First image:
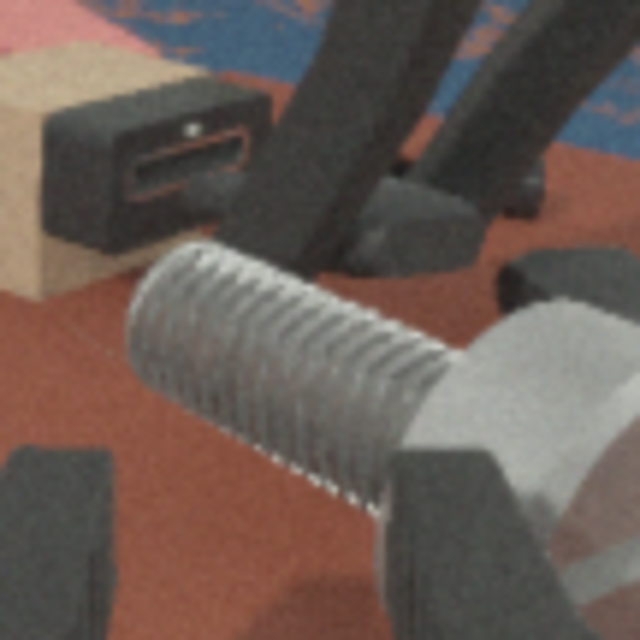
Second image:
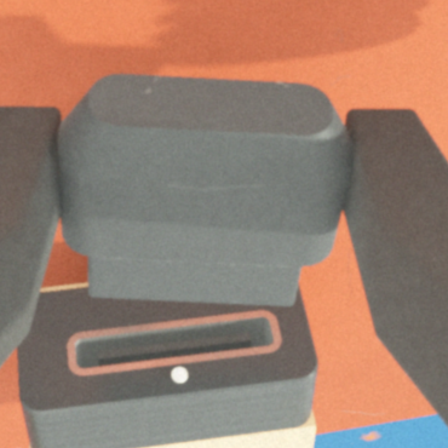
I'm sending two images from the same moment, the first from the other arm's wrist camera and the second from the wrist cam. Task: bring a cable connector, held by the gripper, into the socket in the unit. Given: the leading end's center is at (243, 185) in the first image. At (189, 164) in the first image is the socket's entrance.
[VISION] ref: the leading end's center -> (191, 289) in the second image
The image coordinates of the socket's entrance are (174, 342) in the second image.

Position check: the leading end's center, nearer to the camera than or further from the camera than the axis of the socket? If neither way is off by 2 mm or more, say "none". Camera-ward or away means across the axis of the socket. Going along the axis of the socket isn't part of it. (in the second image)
none
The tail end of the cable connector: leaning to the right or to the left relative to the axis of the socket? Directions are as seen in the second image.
right
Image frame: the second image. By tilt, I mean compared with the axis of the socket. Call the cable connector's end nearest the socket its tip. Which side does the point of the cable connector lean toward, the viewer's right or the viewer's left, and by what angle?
The viewer's left, 4°
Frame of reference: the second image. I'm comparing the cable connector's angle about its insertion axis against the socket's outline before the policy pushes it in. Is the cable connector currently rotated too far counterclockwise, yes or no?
No.
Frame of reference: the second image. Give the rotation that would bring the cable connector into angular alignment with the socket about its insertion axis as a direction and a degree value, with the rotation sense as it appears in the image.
anticlockwise 9 deg
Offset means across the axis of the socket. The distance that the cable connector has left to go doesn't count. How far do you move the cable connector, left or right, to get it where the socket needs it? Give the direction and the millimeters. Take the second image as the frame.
2.4 mm left
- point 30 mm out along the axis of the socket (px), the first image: (355, 211)
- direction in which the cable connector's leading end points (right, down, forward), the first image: [-0.75, -0.34, 0.57]
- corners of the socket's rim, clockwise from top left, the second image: (74, 339), (268, 316), (275, 345), (76, 369)
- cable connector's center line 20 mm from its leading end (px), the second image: (202, 188)
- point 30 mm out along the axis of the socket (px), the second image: (170, 202)
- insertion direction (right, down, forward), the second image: [0.01, 0.68, 0.73]
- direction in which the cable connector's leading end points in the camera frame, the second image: [-0.05, 0.68, 0.73]
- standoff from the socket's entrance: 12.0 mm
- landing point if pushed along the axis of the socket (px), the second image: (191, 340)
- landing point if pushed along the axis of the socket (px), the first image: (179, 166)
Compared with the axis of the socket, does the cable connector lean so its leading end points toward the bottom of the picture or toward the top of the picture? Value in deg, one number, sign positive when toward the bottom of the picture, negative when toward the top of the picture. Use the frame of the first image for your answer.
-1
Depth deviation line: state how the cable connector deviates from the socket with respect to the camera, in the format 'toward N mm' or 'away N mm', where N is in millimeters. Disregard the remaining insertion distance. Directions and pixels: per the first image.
toward 2.2 mm
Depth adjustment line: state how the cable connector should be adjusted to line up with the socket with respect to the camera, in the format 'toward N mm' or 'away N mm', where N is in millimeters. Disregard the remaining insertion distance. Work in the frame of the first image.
away 2.2 mm
